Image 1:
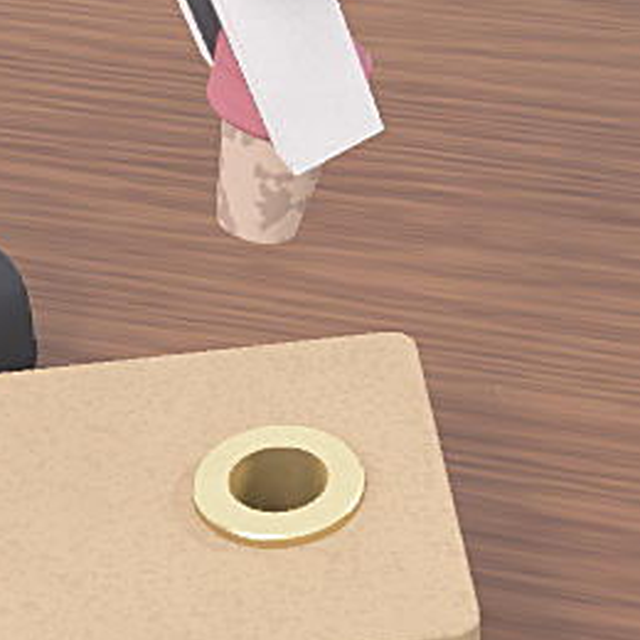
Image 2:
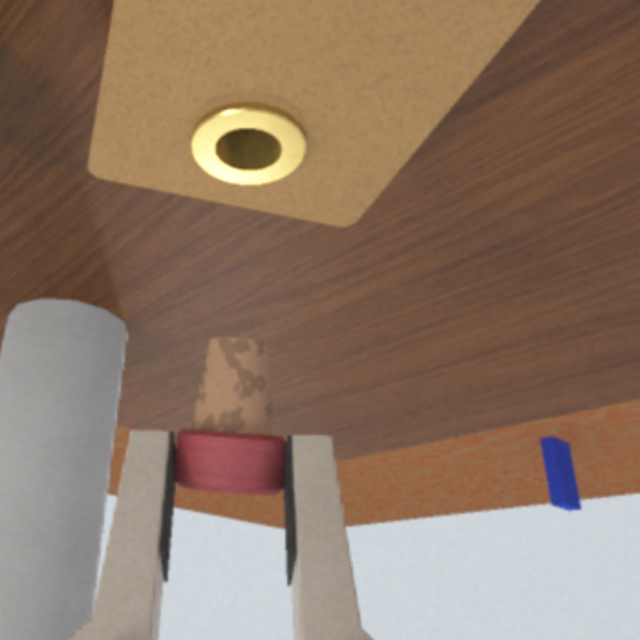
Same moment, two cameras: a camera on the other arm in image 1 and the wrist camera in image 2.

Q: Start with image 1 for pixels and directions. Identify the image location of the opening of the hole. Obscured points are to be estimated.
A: [278, 478]
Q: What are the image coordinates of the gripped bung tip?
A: [256, 221]
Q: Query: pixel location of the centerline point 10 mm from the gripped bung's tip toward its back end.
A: [270, 161]
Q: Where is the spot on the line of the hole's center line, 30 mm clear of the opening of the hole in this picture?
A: [265, 329]
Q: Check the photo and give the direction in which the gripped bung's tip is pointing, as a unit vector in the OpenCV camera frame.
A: [-0.21, 0.80, 0.55]
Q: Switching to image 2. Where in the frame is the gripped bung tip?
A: [238, 341]
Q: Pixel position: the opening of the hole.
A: [248, 150]
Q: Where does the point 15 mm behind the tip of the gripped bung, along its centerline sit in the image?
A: [233, 416]
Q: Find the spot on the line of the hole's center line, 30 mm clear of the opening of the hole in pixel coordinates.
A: [243, 258]
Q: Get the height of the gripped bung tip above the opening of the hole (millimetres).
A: 49.8
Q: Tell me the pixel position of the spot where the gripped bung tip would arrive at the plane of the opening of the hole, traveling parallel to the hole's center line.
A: [247, 150]
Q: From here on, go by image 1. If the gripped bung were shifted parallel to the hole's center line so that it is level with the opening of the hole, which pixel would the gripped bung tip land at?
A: [278, 480]
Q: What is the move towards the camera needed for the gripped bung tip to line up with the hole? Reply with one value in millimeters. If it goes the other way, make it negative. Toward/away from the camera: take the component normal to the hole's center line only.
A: -0.3
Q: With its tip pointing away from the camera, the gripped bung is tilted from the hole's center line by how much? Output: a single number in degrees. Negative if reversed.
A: -4
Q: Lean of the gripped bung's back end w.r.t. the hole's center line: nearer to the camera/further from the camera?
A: Further
